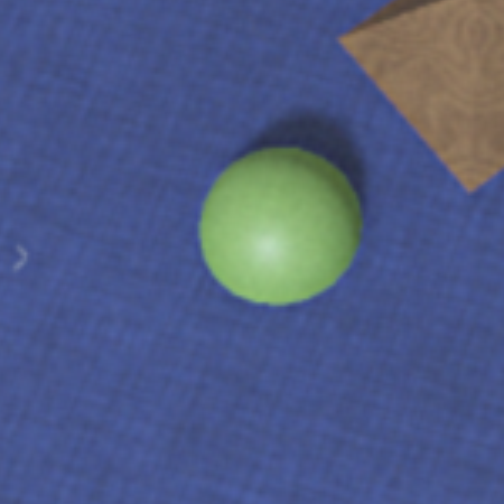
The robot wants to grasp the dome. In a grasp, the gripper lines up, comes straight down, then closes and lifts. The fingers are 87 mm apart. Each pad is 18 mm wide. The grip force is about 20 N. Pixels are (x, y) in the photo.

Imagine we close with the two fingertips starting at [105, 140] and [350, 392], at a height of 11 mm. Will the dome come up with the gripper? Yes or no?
No
